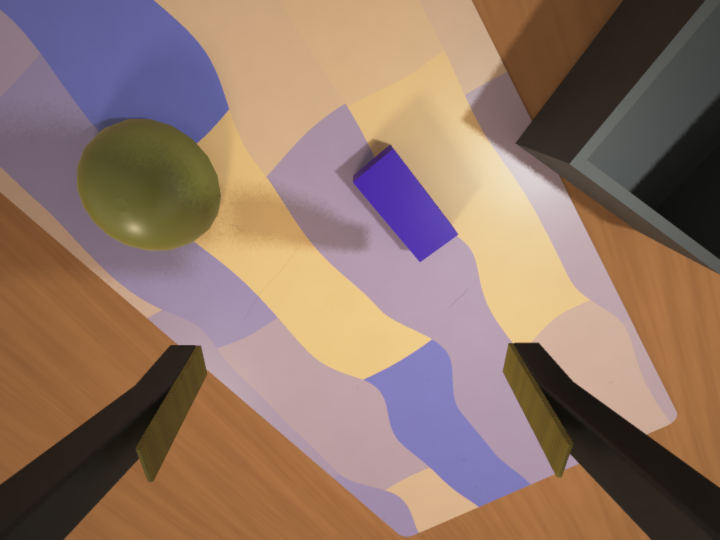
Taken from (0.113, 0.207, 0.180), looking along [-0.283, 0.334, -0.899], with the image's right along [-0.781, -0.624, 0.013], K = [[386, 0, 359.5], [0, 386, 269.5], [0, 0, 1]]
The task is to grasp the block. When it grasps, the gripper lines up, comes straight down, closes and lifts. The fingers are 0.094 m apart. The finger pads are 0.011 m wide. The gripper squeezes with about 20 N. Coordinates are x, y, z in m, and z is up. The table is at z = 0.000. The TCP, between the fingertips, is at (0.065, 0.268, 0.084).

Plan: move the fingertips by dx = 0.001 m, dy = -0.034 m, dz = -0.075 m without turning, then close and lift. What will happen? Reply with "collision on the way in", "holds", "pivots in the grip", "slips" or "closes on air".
holds
